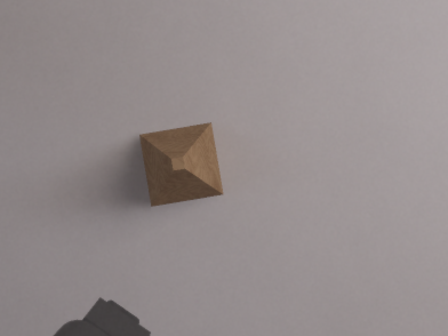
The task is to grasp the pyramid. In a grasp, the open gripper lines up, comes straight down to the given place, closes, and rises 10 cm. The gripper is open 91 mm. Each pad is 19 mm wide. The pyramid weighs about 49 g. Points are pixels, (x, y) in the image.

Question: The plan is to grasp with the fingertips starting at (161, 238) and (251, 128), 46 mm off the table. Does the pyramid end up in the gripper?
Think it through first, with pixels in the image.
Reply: Way in: clear.
The fingers overlap it by 18 mm from their tips.
They meet a corner or a slope.
That's too steep for friction to hold.
Answer: No
